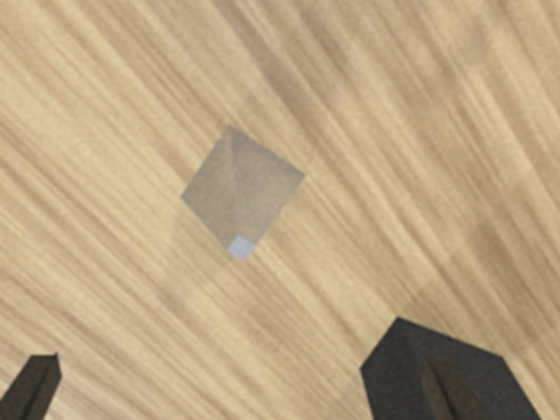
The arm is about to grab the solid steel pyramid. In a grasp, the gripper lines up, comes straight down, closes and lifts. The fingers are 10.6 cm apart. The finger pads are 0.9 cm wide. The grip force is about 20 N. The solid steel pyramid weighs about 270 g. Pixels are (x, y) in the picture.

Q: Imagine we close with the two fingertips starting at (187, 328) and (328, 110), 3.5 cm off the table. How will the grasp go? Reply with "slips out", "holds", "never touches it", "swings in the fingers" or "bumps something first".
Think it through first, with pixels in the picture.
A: Way in: clear.
The fingers overlap it by 1.9 cm from their tips.
Width at the pads: 1.8 cm
Once gripped, the pads press on it about 15° from head-on.
Weight: about 270 g
Center of mass: (242, 201), 0.5 cm horizontally from the middle of where it's gripped
The pads can hold that.
Answer: holds
